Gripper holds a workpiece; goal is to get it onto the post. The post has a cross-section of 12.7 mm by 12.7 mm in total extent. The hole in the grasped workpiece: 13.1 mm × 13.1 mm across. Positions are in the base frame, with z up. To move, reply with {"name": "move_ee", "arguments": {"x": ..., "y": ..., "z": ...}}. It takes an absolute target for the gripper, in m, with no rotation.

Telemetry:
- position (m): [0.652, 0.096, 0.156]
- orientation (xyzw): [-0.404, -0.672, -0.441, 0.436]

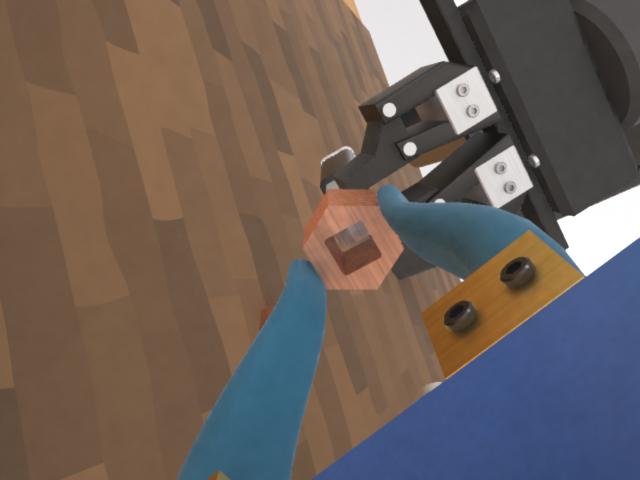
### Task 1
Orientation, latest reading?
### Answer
[-0.404, -0.672, -0.441, 0.436]
